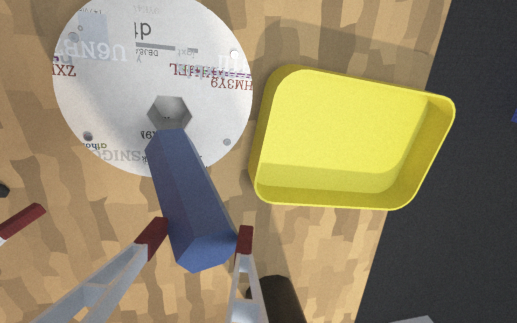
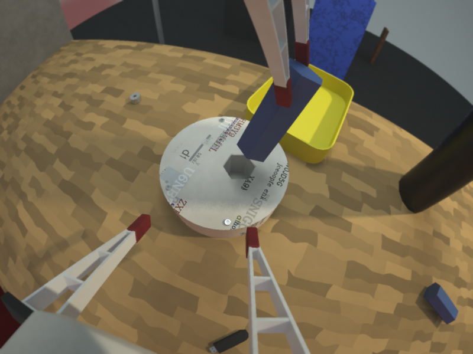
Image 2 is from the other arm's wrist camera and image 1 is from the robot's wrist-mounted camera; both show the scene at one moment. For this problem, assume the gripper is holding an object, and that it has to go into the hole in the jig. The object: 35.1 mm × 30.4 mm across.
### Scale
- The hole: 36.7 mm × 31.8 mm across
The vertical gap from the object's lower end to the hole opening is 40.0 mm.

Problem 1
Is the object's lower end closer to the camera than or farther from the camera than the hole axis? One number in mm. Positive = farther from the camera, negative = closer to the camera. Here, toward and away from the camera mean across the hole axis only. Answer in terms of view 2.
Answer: -0.9
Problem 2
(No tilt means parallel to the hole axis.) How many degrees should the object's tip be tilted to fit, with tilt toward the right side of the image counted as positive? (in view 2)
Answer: 17°
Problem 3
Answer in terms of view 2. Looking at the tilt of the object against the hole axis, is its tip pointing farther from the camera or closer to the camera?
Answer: closer
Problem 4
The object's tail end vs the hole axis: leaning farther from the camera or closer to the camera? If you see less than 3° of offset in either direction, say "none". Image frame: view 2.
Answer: farther
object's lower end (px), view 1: [169, 146]
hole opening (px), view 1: [169, 115]
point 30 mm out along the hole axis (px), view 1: [166, 128]
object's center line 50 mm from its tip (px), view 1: [188, 194]
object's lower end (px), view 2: [253, 148]
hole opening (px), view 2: [239, 166]
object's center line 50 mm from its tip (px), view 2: [278, 110]
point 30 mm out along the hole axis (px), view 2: [241, 151]
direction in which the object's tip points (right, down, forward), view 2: [-0.36, 0.56, 0.75]
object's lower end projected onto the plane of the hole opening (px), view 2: [248, 168]
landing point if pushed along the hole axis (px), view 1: [173, 128]
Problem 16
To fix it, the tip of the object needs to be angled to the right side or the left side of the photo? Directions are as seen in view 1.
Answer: It needs to be angled to the right side.
